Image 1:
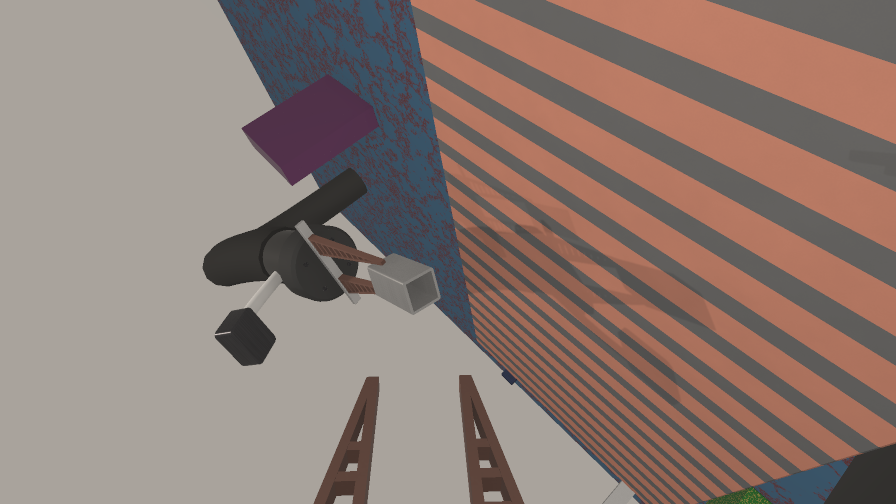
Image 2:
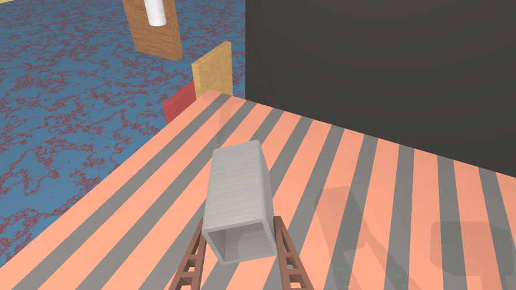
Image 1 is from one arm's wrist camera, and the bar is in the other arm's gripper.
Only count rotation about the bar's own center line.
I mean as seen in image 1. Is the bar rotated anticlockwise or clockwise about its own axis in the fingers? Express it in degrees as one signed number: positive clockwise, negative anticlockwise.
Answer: 16

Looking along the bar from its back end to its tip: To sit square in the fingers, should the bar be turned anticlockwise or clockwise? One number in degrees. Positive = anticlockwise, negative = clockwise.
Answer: -16

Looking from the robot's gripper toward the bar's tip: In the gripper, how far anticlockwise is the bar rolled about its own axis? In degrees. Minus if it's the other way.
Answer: 16
